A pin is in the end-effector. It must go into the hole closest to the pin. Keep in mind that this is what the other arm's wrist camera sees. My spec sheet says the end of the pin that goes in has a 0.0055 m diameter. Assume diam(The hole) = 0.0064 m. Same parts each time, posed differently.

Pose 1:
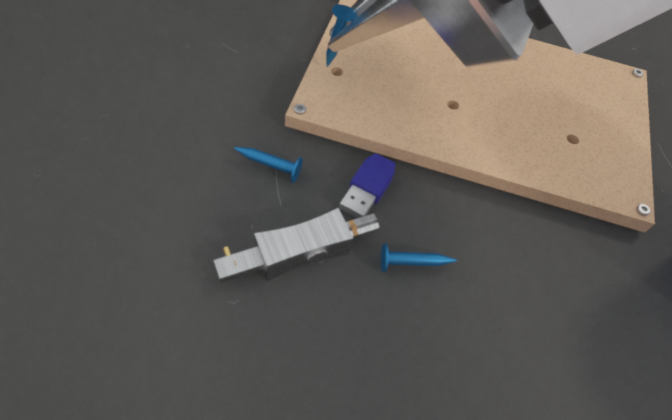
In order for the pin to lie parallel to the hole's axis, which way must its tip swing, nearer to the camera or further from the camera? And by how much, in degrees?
7° further

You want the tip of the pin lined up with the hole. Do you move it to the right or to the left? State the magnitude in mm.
5.3 mm right
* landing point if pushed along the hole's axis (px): (326, 70)
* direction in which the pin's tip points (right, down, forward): [-0.27, 0.60, 0.75]

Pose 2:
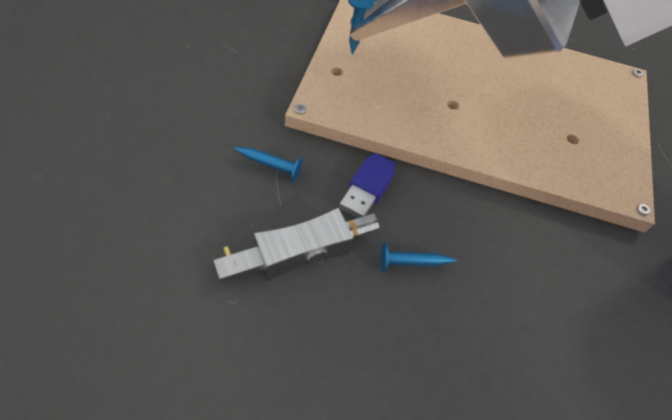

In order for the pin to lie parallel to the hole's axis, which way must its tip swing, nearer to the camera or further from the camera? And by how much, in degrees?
0°

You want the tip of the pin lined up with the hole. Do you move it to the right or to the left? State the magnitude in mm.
6.1 mm left
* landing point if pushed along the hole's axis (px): (349, 72)
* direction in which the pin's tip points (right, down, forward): [-0.11, 0.53, 0.84]

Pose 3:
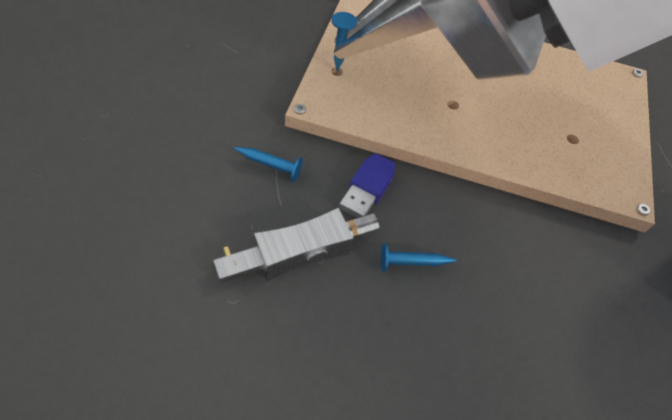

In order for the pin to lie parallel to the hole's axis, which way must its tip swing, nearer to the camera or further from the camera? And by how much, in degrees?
0°

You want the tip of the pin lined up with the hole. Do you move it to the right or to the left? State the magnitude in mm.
0.0 mm
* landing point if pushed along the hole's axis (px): (337, 71)
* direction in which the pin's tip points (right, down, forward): [-0.11, 0.54, 0.84]

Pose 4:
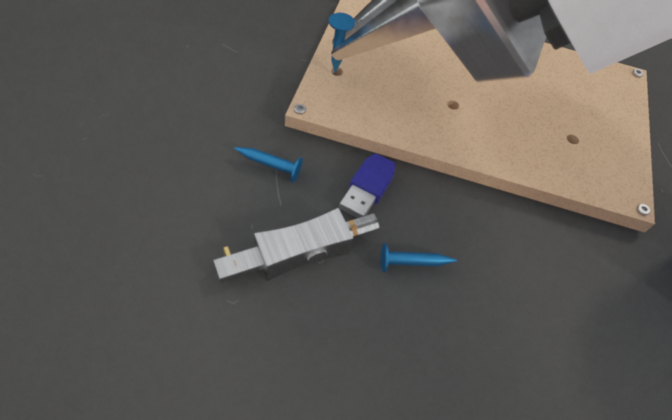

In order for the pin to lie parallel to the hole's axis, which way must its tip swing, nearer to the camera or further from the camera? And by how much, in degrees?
0°

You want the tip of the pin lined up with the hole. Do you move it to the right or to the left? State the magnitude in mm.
1.0 mm right
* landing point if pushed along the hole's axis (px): (334, 75)
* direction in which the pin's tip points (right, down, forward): [-0.11, 0.54, 0.84]

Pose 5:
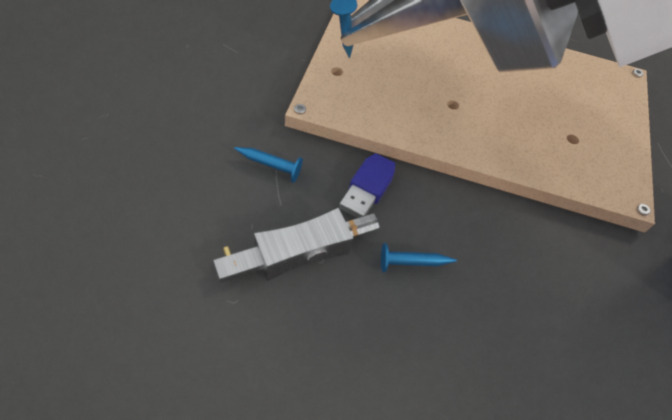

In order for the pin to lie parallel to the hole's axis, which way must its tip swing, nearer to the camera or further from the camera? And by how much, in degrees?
4° nearer

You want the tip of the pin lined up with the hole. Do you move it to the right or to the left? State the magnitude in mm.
5.1 mm left
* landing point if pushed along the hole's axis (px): (346, 77)
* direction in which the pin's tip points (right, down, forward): [0.10, 0.49, 0.86]

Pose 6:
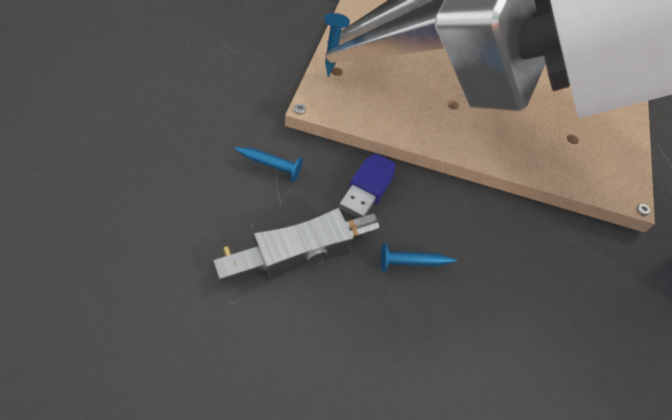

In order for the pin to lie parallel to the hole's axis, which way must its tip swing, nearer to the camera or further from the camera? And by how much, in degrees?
10° further

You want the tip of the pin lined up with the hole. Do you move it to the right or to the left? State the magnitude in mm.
4.2 mm right
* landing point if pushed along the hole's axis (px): (327, 78)
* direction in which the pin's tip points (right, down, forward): [-0.15, 0.67, 0.73]
